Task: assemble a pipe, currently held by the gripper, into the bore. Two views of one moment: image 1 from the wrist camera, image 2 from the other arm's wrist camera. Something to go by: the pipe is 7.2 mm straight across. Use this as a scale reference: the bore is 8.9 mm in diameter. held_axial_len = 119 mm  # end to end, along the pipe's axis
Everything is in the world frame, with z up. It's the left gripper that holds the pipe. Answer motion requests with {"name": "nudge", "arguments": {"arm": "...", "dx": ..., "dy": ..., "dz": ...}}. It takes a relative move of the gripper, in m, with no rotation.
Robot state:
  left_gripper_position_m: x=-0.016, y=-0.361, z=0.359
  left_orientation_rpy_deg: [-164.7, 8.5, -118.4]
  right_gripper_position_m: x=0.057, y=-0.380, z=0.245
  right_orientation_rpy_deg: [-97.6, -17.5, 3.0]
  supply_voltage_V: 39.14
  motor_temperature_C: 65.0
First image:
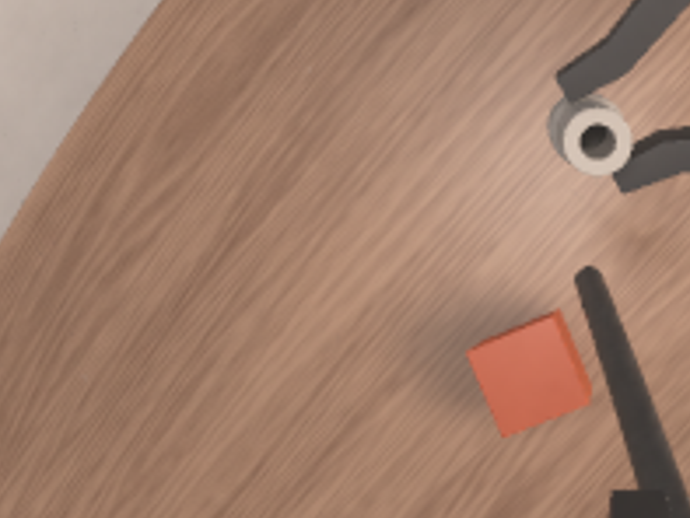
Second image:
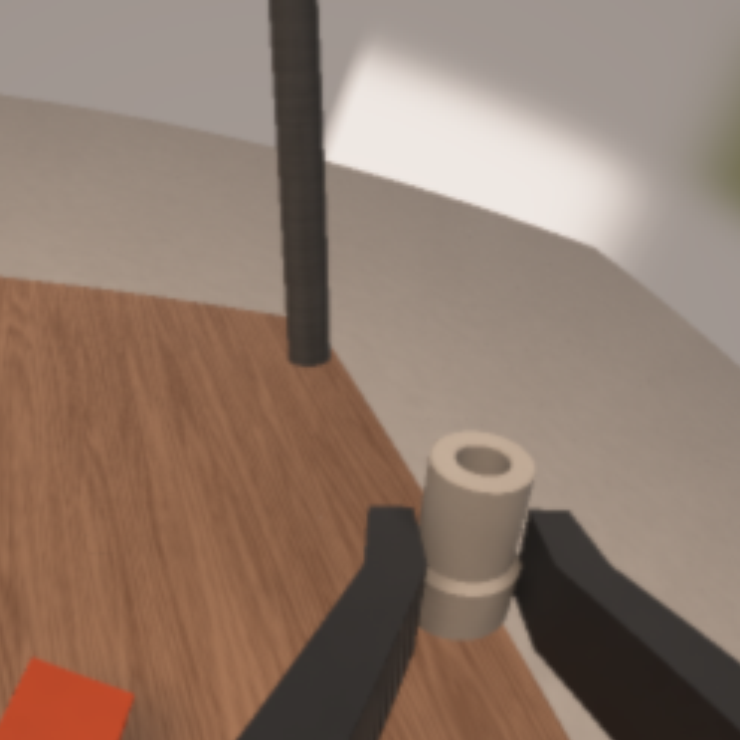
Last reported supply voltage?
39.14 V
